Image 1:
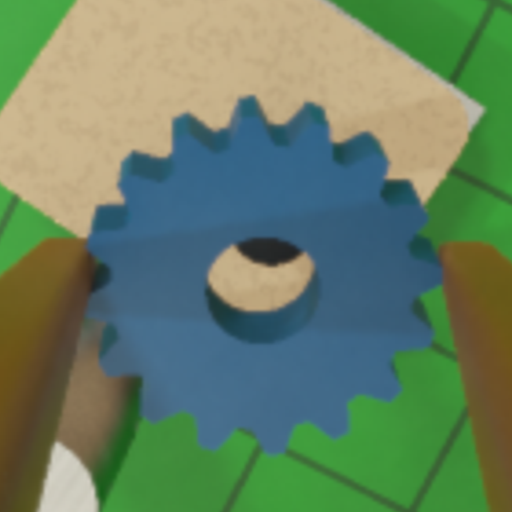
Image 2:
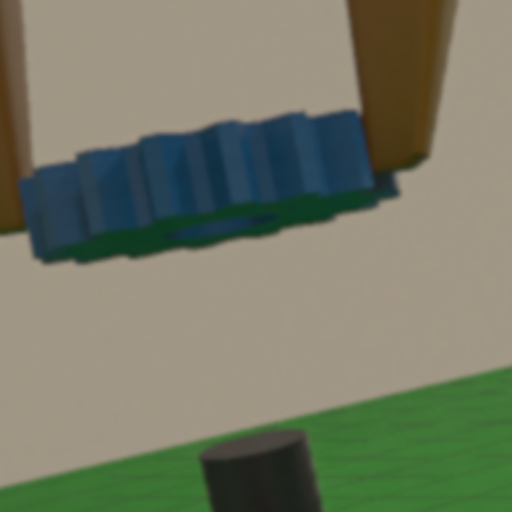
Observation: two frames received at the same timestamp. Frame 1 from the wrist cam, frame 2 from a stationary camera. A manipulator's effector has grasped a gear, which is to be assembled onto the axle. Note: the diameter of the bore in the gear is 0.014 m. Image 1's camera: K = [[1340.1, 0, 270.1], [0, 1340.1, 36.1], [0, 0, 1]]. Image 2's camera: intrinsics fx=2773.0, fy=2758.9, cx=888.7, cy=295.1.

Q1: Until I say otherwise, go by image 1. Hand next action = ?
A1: Swing the gear's rear end 3° left and 12° up in the image, pivoting on its leading end. Shift the gear 1.6 mm right and 0.9 mm up in the image. Then push it straight on.

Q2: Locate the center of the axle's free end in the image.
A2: (271, 221)

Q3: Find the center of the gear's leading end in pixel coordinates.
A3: (259, 260)

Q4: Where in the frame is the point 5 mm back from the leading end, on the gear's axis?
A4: (261, 276)

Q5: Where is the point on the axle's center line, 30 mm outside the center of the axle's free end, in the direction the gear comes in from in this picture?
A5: (271, 258)

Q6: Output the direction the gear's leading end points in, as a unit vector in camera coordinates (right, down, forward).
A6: [-0.06, -0.22, 0.97]

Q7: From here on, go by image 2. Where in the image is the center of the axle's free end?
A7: (252, 443)

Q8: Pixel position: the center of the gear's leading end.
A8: (221, 227)

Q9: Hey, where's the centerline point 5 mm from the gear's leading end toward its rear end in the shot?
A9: (212, 187)

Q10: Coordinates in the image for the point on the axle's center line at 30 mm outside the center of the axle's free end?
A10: (200, 204)

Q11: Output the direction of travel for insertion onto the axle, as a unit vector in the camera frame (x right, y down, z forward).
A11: [0.17, 0.97, 0.17]

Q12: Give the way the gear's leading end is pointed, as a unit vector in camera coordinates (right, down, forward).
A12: [0.21, 0.98, -0.04]

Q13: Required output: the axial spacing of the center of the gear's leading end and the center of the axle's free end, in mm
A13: 26.8

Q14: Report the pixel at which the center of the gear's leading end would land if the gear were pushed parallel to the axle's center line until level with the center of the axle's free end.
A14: (267, 440)

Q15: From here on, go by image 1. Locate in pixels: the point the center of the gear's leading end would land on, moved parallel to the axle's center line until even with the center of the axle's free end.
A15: (260, 227)
